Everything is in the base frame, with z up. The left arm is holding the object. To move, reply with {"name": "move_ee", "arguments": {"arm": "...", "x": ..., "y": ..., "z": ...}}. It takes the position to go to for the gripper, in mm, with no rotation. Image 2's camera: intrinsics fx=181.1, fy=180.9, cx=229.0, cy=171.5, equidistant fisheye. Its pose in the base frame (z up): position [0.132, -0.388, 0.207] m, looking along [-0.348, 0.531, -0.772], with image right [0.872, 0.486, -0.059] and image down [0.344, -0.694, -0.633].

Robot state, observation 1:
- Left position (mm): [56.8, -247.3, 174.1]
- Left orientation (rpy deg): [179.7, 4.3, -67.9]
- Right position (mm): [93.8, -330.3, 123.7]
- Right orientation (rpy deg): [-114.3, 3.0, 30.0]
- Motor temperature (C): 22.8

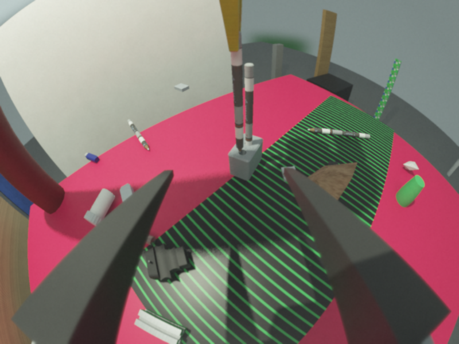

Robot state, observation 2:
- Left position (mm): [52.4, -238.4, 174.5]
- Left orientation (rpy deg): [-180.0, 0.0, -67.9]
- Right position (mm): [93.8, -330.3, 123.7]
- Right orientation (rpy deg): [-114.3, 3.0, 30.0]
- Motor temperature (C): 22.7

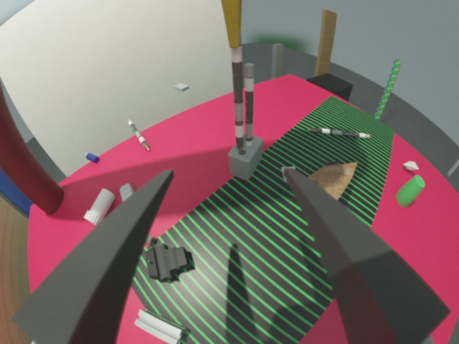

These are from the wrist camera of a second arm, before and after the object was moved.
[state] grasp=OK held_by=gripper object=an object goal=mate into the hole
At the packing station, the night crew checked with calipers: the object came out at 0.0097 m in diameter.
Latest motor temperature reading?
22.7 C
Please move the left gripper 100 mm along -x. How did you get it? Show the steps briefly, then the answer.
Now at [52.4, -238.4, 174.5]
Move by [-100.0, 0.0, 0.0]
x: 52.4 - 100.0 = -47.6
y: -238.4 + 0.0 = -238.4
z: 174.5 + 0.0 = 174.5
Answer: {"name": "move_ee", "arguments": {"arm": "left", "x": -47.6, "y": -238.4, "z": 174.5}}
